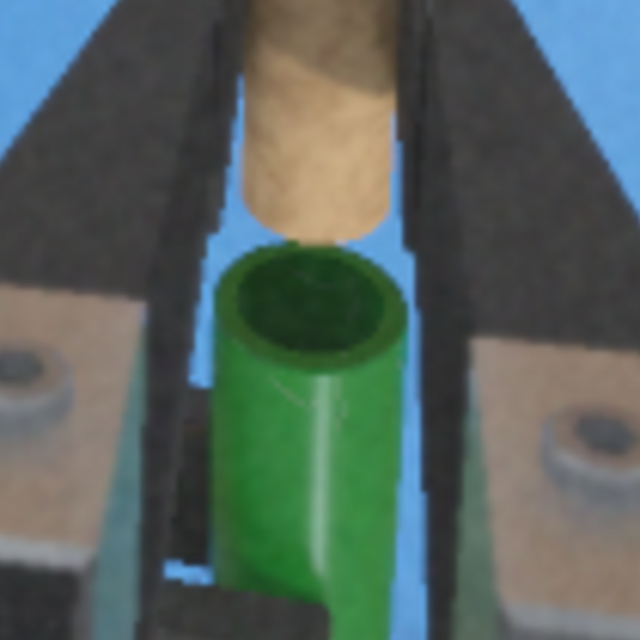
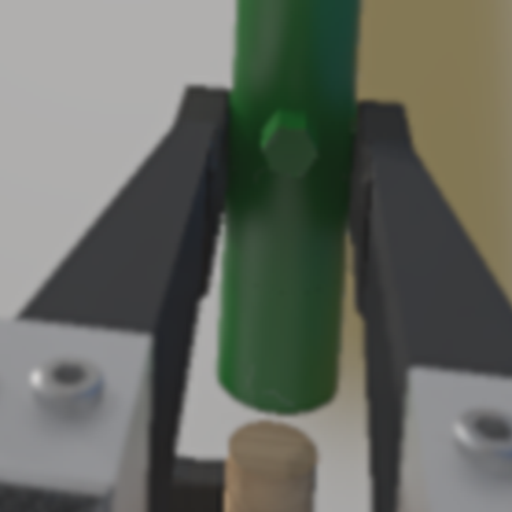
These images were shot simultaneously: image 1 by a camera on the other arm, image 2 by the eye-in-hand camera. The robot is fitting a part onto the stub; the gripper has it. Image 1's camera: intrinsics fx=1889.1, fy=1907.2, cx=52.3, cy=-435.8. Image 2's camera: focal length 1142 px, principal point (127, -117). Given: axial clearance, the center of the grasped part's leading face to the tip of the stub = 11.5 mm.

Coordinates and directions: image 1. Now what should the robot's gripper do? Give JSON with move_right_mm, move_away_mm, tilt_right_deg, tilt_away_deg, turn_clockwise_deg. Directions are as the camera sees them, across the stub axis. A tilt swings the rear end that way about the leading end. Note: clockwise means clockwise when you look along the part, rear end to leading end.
{"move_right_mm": 0.1, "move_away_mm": 0.0, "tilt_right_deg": 0, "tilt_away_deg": 0, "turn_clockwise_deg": 0}
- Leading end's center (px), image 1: (310, 301)
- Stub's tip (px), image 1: (315, 195)
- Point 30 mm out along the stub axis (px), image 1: (304, 464)
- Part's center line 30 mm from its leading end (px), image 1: (302, 560)
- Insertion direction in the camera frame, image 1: [-0.01, -0.95, -0.31]
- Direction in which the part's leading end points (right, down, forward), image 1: [-0.02, -0.95, -0.31]
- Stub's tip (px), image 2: (272, 448)
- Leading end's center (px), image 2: (277, 378)
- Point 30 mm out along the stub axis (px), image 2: (283, 261)
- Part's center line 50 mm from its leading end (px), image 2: (295, 51)
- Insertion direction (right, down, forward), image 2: [-0.03, 0.98, 0.17]
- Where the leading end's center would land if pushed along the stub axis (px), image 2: (272, 449)
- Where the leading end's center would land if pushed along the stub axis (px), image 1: (314, 195)
